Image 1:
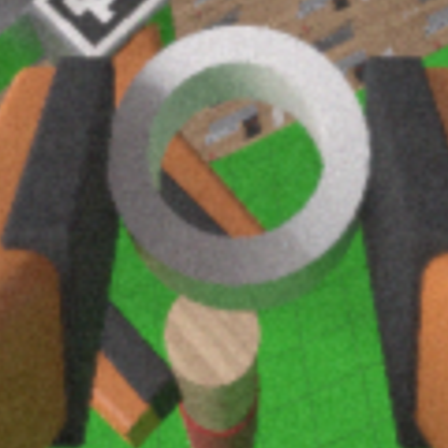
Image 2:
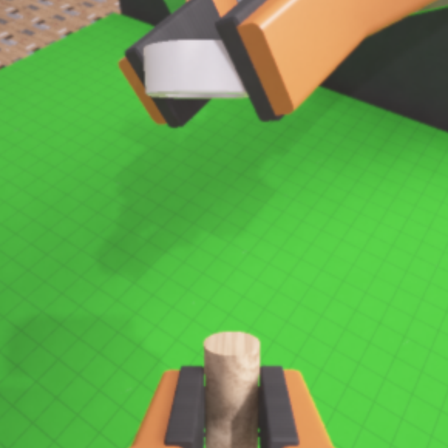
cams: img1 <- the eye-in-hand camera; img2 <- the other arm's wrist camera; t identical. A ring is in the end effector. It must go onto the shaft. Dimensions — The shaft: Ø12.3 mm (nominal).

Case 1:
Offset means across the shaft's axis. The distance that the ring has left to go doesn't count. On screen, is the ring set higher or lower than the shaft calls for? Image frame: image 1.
higher
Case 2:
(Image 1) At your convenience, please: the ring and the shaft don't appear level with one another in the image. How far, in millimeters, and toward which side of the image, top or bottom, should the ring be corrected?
Toward the bottom, 3.4 mm
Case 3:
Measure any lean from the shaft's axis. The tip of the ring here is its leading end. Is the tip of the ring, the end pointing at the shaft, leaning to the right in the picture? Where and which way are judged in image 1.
Yes
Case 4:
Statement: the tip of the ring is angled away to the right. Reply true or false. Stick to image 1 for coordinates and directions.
true
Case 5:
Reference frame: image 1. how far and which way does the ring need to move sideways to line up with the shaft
3.9 mm left
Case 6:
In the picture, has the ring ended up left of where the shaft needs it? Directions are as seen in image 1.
No
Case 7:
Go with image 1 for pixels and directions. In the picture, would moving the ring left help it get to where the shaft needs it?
Yes
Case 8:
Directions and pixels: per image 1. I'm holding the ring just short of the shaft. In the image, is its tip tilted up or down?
Down
